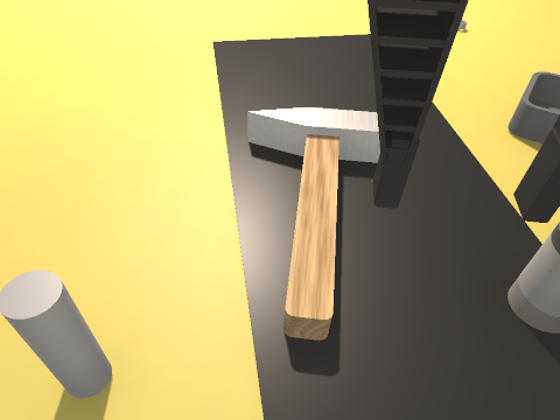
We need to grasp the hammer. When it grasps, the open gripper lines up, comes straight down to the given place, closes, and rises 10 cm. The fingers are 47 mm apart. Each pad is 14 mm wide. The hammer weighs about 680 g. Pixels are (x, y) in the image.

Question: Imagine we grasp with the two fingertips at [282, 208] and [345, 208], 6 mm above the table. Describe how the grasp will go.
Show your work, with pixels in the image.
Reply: Way in: clear.
The fingers overlap it by 16 mm from their tips.
Width at the pads: 28 mm
Once gripped, the pads press on it about 10° from head-on.
Weight: about 680 g
Center of mass: [326, 140], 78 mm horizontally from the middle of where it's gripped
That's more twist than the pads can resist.
Answer: It swings in the fingers, since they grip too far from its center of mass.
